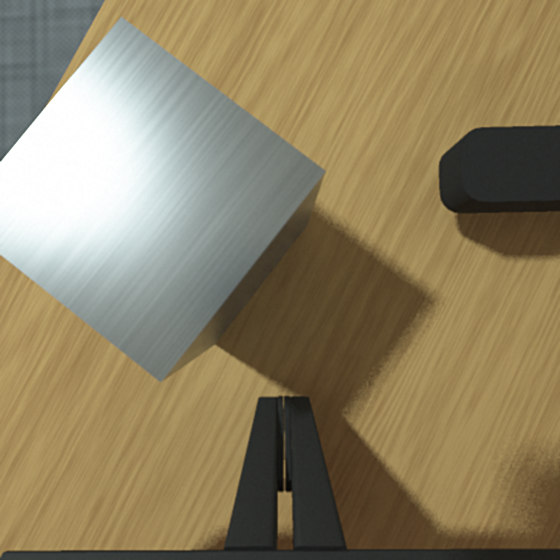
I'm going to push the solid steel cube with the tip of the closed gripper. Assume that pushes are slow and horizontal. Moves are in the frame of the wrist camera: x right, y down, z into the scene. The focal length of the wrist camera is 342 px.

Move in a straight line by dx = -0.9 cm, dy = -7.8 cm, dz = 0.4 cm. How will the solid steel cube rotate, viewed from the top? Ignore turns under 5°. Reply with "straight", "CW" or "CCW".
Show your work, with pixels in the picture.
The push goes from (283, 401) to (258, 173).
In the picture, it goes mostly up.
The center of mass is at (180, 223). Projected to the push's height, it's at (196, 234).
The push's line passes right of the center of mass.
Pushing up, right of the center of mass, turns it counterclockwise.
Answer: CCW
